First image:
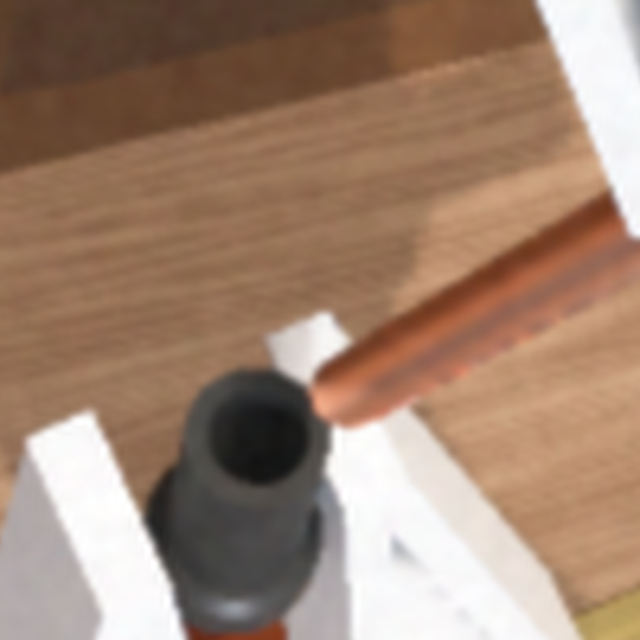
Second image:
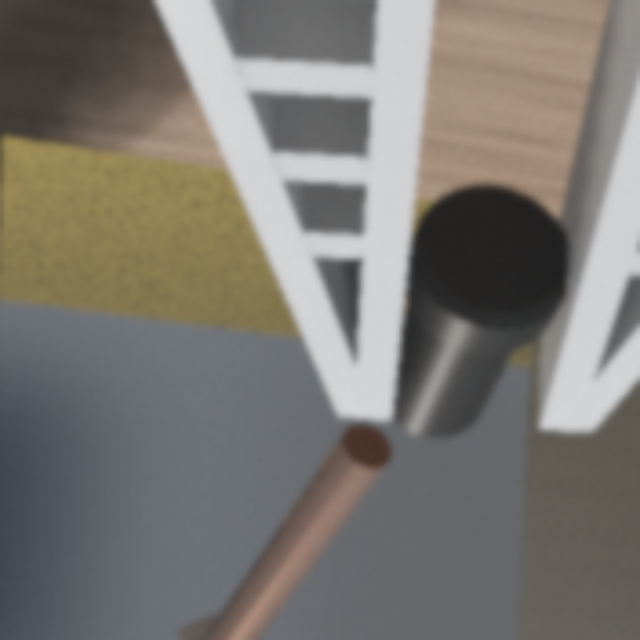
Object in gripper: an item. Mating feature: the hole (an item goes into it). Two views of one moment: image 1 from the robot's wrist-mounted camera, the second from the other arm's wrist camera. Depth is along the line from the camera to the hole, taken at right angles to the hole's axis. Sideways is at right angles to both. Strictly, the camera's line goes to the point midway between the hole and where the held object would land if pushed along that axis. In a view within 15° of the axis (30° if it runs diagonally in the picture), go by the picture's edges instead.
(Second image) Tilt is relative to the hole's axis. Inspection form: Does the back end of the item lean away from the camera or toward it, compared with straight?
The back end leans 16° toward the camera.
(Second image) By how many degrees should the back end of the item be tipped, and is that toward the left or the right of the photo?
8°, toward the right.
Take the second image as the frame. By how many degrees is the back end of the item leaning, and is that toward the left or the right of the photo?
8°, toward the left.
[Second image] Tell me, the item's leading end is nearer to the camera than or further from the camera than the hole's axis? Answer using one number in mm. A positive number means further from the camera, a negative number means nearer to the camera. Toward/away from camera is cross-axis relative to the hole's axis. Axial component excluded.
-3.2
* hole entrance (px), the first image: (258, 437)
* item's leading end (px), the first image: (347, 392)
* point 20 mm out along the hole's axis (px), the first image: (290, 320)
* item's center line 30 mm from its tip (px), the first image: (574, 263)
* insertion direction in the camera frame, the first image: [-0.18, 0.33, 0.93]
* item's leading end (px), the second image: (367, 446)
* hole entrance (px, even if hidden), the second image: (433, 388)
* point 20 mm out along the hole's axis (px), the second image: (392, 478)
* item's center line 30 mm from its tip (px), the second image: (252, 607)
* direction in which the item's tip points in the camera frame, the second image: [0.37, -0.51, -0.77]
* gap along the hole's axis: 8.9 mm
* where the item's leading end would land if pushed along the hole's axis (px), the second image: (384, 403)
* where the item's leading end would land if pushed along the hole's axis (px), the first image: (331, 441)
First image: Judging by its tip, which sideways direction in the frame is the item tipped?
Left
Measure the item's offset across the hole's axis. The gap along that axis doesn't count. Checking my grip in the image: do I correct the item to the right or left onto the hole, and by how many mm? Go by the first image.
Left, 4.4 mm
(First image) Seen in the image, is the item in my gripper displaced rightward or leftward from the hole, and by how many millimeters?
Rightward, 4.4 mm
